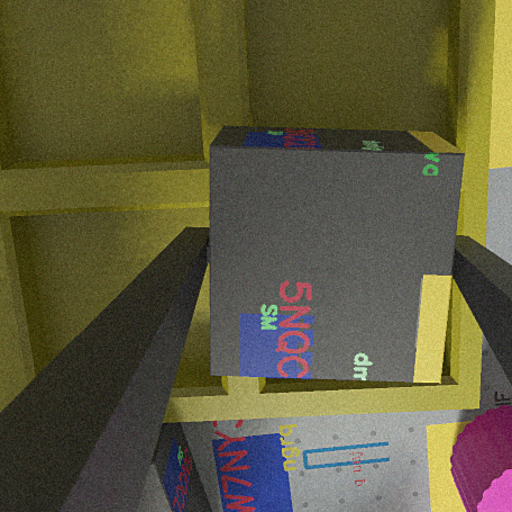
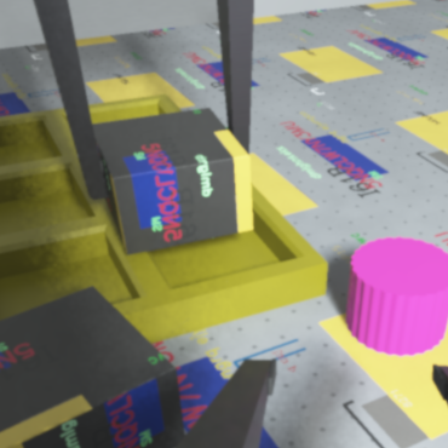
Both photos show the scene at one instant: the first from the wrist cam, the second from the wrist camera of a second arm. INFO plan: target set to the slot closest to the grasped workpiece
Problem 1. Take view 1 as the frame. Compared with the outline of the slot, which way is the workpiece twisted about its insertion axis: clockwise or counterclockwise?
It's twisted clockwise.
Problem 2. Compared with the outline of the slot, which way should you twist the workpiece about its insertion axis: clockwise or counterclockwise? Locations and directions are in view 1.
Twist it counterclockwise.
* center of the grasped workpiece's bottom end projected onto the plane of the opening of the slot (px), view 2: (176, 219)
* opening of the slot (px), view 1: (357, 296)
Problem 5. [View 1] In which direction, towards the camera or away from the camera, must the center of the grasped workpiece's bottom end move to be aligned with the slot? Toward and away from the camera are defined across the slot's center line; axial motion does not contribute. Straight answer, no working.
away
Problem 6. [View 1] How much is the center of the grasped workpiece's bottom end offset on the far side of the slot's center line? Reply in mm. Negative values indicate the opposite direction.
-23.1
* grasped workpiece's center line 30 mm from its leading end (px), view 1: (329, 264)
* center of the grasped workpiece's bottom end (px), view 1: (323, 228)
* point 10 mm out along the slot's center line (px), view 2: (212, 217)
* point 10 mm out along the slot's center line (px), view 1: (361, 309)
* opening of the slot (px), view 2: (213, 237)
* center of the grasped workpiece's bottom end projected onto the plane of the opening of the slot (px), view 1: (322, 225)
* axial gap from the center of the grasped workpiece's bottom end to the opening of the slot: 3.4 mm
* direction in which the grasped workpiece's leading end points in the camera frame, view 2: [-0.02, 0.74, 0.67]
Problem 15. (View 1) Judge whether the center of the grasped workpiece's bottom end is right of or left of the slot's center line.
left
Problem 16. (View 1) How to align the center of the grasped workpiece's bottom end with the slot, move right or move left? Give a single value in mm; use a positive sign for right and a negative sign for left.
3.8
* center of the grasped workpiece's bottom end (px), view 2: (175, 212)
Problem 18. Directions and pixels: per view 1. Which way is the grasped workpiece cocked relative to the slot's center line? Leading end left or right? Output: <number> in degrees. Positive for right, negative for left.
1
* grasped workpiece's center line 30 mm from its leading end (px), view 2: (167, 148)
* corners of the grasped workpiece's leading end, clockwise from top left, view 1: (224, 125), (432, 131), (414, 323), (223, 317)
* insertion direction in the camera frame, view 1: [-0.01, -0.28, 0.96]
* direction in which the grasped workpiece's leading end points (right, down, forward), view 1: [0.02, -0.28, 0.96]
